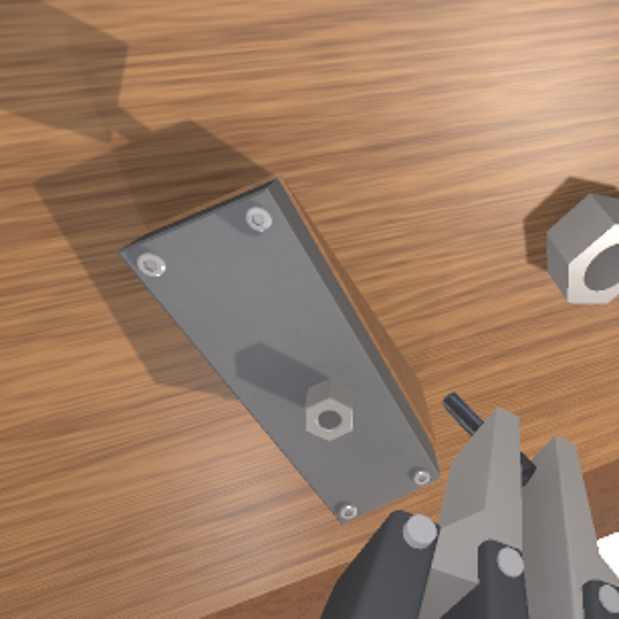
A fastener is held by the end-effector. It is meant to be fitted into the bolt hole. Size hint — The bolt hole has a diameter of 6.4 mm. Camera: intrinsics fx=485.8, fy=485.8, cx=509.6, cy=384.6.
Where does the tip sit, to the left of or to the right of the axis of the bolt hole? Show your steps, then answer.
Tip at (449, 399), bolt hole at (329, 420)
Gap along the axis ≈ 20.0 mm
Pushed straight in, it lands at (438, 365)
Its miss has a component of 114.3 px to the right
Scale that way ≈ 3.54 px/mm
Offset = 114.3 / 3.54 = 32.3 mm
So: Right
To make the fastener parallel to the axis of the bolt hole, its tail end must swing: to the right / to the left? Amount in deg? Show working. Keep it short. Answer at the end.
Tip at (449, 399)
30 mm back along its center line: (524, 477)
If it were straight, that would be at (473, 471)
The difference has a component of 55.9 px to the right
At about 4.52 px/mm, that's 55.9 / 4.52 = 12.4 mm
Its tail end leans asin(12.4 / 30) = 24° that way, so its tip points to the left
So: 24° left
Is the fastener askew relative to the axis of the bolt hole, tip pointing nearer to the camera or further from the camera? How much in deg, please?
15° nearer
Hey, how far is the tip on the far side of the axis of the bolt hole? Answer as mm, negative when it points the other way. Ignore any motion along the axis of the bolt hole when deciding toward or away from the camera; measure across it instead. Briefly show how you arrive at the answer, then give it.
Tip at (449, 399), bolt hole at (329, 420)
Gap along the axis ≈ 20.0 mm
Pushed straight in, it lands at (438, 365)
Its miss has a component of 43.3 px nearer to the camera
Scale that way ≈ 2.99 px/mm
Offset = 43.3 / 2.99 = 14.5 mm
So: -14.5
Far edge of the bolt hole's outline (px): (330, 429)
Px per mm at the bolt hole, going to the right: 3.7
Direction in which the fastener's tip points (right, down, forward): [-0.63, -0.58, 0.52]
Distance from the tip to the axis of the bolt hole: 35.4 mm
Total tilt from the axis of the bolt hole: 28°
